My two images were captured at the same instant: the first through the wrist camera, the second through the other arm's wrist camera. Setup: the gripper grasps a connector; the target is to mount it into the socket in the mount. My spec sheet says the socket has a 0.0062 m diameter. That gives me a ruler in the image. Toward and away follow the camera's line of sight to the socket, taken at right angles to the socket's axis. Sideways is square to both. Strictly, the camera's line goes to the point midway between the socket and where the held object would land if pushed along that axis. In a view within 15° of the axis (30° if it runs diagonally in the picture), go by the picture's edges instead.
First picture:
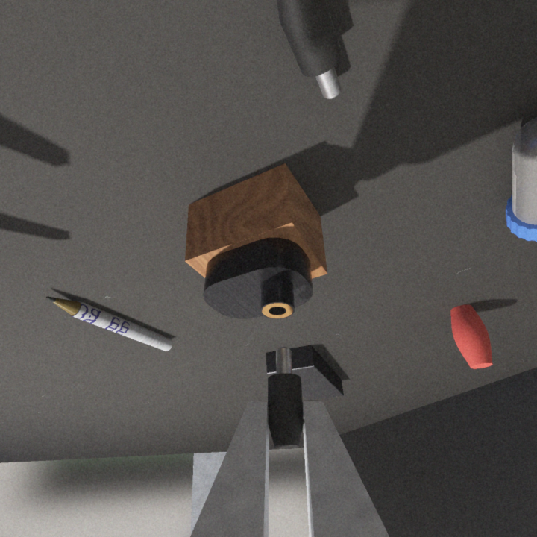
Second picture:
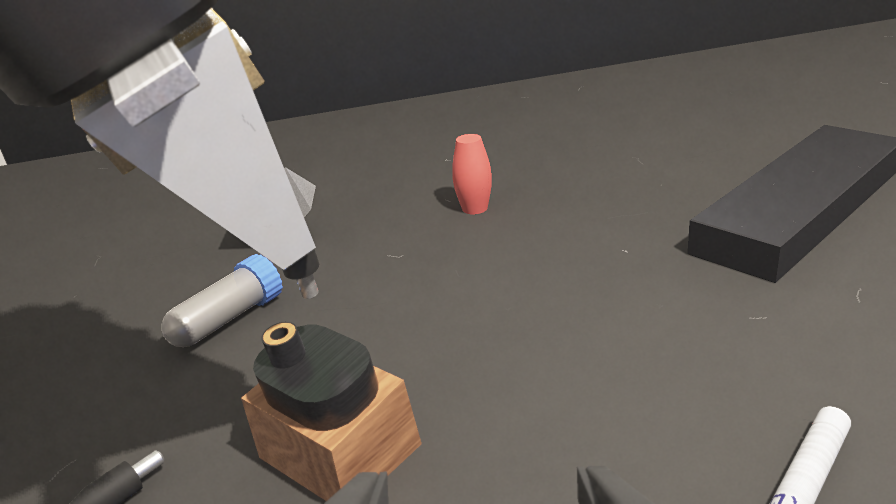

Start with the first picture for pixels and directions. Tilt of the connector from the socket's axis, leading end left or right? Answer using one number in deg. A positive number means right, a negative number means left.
0
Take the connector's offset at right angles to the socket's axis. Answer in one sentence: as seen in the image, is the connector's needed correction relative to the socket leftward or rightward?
Its needed correction is leftward.
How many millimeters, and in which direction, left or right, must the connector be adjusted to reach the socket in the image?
2 mm, left
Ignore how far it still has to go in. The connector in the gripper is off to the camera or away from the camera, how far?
Away from the camera, 14 mm.
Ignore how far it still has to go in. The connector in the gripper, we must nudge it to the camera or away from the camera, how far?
To the camera, 14 mm.
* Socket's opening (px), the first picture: x=277, y=310
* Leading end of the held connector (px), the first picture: x=283, y=349
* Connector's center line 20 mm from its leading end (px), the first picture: x=285, y=406
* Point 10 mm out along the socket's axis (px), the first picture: x=278, y=337
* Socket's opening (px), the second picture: x=279, y=333
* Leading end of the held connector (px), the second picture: x=310, y=295
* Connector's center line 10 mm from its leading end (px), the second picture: x=302, y=270
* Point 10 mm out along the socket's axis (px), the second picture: x=270, y=310
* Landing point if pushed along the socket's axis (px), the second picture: x=317, y=314
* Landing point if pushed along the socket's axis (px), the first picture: x=282, y=328
